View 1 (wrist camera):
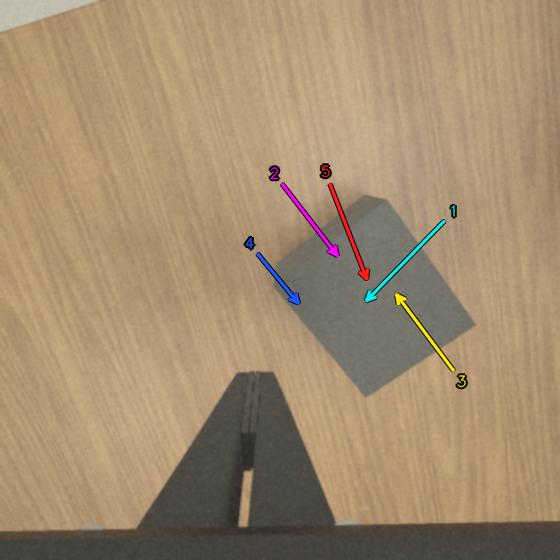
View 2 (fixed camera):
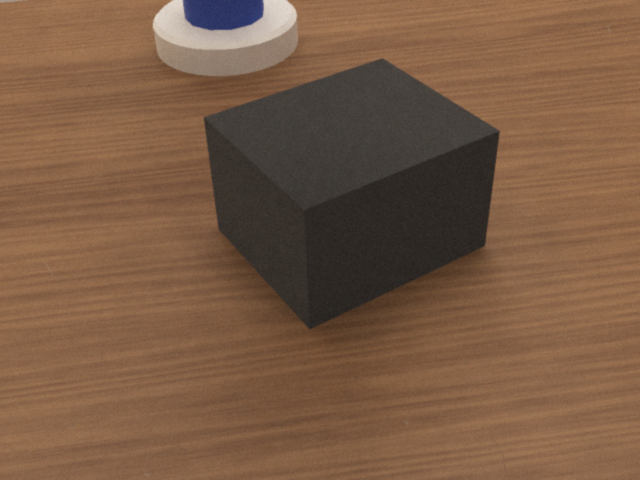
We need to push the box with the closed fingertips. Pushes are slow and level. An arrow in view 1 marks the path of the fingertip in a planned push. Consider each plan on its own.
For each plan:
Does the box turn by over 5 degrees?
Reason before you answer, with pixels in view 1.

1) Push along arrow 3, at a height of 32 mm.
Center of mass: (365, 291)
Path: (453, 370) to (396, 295)
Looking along the push, its line passes 14 mm right of the center of mass.
Pushing on the right turns it counterclockwise.
Answer: Yes.

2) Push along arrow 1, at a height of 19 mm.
Center of mass: (365, 291)
Path: (443, 221) to (366, 300)
Looking along the push, its line passes 9 mm left of the center of mass.
Pushing on the left turns it clockwise.
Answer: Yes.
